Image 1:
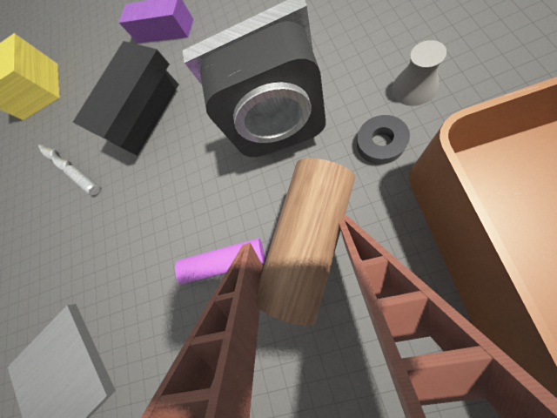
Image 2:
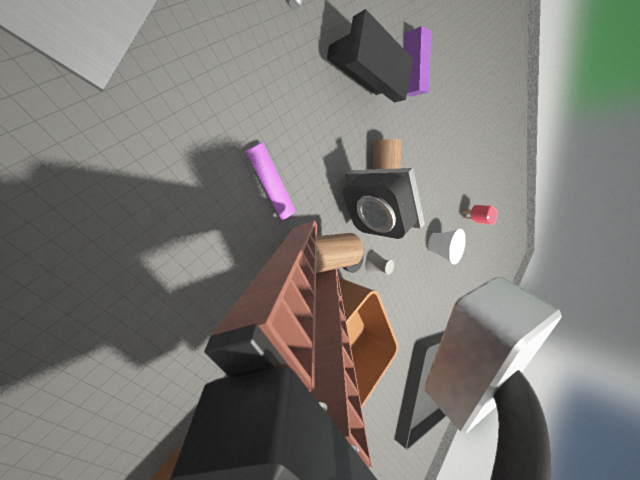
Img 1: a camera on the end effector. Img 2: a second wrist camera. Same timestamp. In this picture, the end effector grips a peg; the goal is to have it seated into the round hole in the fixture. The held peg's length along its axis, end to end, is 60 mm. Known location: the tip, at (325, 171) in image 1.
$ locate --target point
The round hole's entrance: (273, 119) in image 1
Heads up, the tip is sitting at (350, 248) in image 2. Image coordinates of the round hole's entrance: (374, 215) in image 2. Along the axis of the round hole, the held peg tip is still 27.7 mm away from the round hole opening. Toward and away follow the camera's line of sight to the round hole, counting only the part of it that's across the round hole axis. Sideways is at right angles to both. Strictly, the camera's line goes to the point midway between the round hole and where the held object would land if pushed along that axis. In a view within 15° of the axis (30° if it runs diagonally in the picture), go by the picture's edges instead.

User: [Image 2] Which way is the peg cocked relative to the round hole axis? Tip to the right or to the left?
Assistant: Right
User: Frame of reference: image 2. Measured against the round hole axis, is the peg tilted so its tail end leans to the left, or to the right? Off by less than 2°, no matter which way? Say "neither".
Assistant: Left
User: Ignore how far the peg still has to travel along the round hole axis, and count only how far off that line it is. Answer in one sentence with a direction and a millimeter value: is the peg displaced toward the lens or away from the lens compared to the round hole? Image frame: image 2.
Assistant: It is displaced 16 mm away from the lens.
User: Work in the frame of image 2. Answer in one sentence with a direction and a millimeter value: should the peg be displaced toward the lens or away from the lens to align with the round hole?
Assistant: It should be displaced 16 mm toward the lens.
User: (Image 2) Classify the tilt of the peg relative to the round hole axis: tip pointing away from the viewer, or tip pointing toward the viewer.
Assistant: Away
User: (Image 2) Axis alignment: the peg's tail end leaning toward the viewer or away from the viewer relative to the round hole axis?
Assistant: Toward
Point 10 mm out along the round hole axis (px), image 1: (278, 138)
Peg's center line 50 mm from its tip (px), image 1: (291, 285)
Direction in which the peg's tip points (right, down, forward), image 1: [0.30, -0.95, 0.12]
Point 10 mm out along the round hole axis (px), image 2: (366, 222)
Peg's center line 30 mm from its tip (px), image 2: (322, 253)
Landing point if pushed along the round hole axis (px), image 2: (370, 228)
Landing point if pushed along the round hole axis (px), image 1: (308, 119)
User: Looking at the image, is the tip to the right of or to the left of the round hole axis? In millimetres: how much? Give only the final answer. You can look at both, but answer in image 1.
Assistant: Right, 15 mm
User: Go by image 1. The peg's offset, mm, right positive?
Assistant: 15 mm
